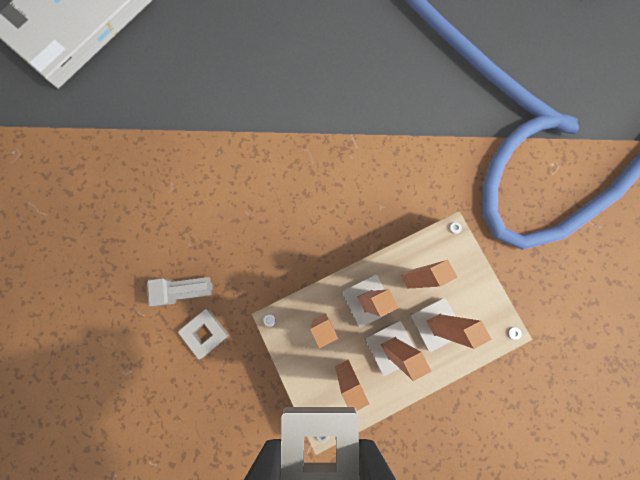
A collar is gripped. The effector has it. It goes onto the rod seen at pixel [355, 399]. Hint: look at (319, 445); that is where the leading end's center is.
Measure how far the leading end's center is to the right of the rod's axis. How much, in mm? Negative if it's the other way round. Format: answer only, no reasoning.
-10.4
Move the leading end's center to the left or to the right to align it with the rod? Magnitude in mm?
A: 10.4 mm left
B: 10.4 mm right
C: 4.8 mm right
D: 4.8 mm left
B
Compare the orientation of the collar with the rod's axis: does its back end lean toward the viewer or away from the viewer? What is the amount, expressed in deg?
0.8° away
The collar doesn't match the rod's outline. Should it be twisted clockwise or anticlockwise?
anticlockwise
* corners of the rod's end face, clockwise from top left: (341, 394), (360, 384), (369, 404), (350, 414)
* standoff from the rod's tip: 25.3 mm
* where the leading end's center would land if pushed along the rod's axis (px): (319, 407)
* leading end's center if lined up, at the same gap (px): (367, 433)
